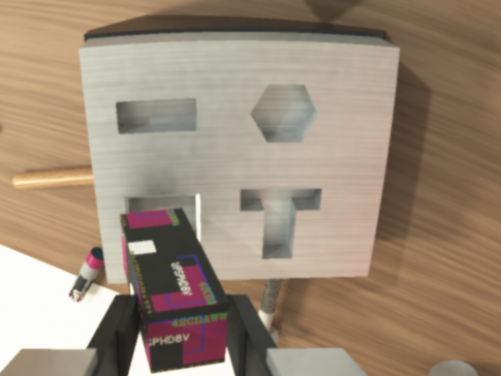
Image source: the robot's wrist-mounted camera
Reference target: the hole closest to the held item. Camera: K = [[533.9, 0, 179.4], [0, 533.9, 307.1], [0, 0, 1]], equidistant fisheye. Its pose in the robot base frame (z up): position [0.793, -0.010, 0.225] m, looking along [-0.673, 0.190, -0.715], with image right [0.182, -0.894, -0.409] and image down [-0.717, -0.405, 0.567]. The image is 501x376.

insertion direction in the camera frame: [0.00, -0.61, 0.79]
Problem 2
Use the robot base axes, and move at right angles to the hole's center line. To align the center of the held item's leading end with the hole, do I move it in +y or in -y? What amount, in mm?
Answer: -y, 3.7 mm
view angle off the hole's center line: 28.9 degrees
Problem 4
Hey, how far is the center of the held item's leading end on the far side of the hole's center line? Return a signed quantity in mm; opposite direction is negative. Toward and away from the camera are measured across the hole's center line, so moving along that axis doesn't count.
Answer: -0.1
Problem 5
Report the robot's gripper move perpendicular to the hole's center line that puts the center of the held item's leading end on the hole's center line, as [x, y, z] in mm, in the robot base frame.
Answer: [0.3, -3.7, -1.6]
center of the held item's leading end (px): x=152, y=238
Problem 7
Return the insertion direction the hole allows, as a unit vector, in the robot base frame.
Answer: [-0.10, 0.40, -0.91]
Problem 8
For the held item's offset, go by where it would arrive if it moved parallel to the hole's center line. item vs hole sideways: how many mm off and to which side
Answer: 4.0 mm, left
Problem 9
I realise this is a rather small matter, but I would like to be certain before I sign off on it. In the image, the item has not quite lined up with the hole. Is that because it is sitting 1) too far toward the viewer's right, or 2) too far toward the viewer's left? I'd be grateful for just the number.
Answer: 2
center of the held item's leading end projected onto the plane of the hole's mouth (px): x=153, y=227
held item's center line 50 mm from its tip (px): x=182, y=320
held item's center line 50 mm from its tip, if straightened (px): x=144, y=324
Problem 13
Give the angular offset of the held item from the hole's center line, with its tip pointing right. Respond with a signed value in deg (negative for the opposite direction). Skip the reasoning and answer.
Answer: -12.4
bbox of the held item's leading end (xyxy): [119, 207, 182, 267]
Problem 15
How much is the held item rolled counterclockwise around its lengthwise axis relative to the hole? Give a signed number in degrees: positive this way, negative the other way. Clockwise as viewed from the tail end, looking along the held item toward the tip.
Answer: -2.2
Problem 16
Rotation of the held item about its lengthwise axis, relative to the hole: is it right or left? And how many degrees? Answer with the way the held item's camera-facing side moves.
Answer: right, 2.2 degrees
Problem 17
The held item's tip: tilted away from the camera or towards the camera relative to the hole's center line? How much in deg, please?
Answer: away, 1.5 degrees
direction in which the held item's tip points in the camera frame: [-0.22, -0.59, 0.78]
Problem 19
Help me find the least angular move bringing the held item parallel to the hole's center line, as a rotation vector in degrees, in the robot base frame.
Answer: [-12, -3, 0]
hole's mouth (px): x=163, y=228
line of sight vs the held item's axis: 30.7 degrees
